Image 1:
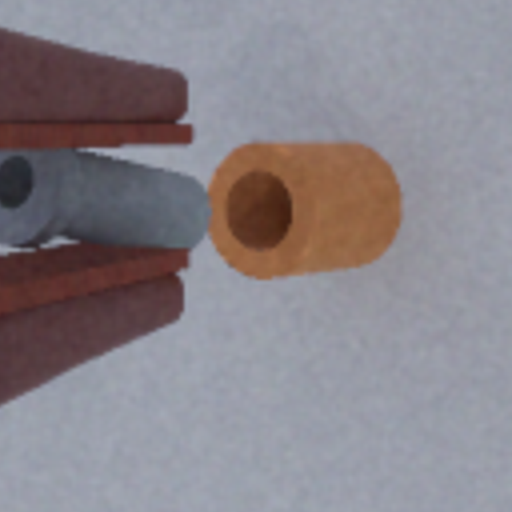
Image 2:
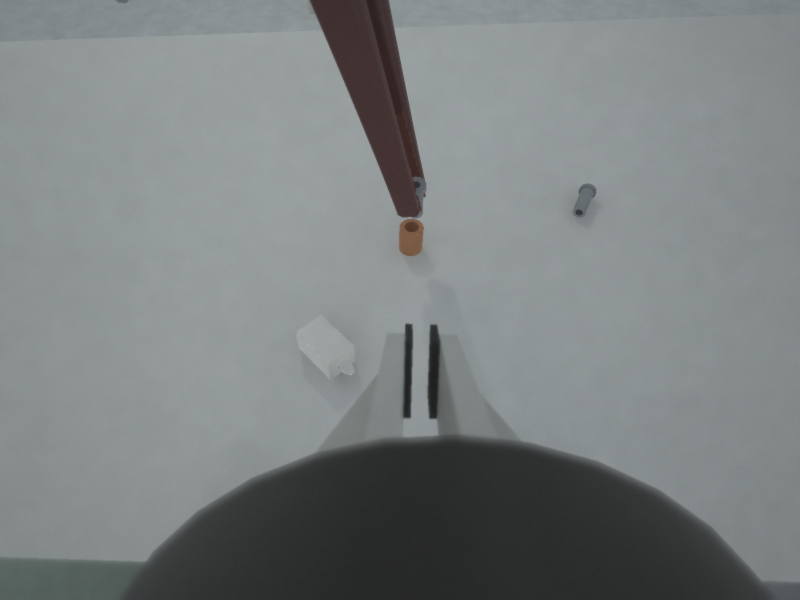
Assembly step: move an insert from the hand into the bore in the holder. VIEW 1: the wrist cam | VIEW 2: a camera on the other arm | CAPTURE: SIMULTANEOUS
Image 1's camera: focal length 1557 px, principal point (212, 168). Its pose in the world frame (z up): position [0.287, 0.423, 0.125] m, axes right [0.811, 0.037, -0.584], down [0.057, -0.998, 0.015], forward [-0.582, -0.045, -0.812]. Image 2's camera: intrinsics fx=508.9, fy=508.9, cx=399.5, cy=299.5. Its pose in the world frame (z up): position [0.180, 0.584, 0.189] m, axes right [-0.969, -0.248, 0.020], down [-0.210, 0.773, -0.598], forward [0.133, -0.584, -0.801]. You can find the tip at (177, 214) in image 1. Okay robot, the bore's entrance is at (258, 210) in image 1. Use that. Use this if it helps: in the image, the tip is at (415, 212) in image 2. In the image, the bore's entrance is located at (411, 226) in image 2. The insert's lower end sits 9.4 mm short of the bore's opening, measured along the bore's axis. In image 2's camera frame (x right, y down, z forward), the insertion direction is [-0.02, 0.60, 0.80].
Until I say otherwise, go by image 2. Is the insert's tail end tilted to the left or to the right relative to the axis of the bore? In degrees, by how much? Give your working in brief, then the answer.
Tip at (415, 212)
10 mm back along its center line: (415, 198)
If it were straight, that would be at (416, 196)
The difference has a component of 0.6 px to the left
At about 2.24 px/mm, that's 0.6 / 2.24 = 0.3 mm
Its tail end leans asin(0.3 / 10) = 2° that way, so its tip points to the right
So: Left, 2°
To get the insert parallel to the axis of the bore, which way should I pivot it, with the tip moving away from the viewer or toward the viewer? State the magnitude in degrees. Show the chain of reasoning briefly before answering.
If it were straight, the insert would be seen about 47° from end-on
It's seen about 38° from end-on
Its tail end leans 47 - 38 = 9° toward the viewer, so its tip points away from the viewer
So: Toward, 9°
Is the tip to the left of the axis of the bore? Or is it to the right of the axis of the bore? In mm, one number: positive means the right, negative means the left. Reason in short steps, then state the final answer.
Tip at (415, 212), bore at (411, 226)
Gap along the axis ≈ 9.4 mm
Pushed straight in, it lands at (414, 227)
Its miss has a component of 3.1 px to the right
Scale that way ≈ 2.09 px/mm
Offset = 3.1 / 2.09 = 1.5 mm
So: 1.5
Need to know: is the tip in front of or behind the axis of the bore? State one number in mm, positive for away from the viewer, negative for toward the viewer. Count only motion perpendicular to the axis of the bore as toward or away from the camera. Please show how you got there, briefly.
Image 2: tip at (415, 212), bore at (411, 226)
Image 1: tip at (177, 214), bore at (258, 210)
Let g be the gap along the axis, d the offset away from image 2's camera, and s the offset to the right in image 2
s ≈ 1.5 mm
In image 2 it looks 6.5 mm out along the axis: 0.71 g + 0.71 d = 6.5
In image 1 it looks -0.1 mm across the axis (down is positive): 1.0 d + 0.07 s = -0.1
Solving: g = 9.4 mm, d = -0.2 mm
So: -0.2
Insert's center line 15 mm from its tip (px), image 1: (54, 190)
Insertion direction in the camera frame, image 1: [0.58, -0.02, 0.81]
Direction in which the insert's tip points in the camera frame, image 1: [0.57, 0.14, 0.81]
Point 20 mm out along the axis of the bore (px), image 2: (413, 194)
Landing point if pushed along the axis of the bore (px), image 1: (243, 210)
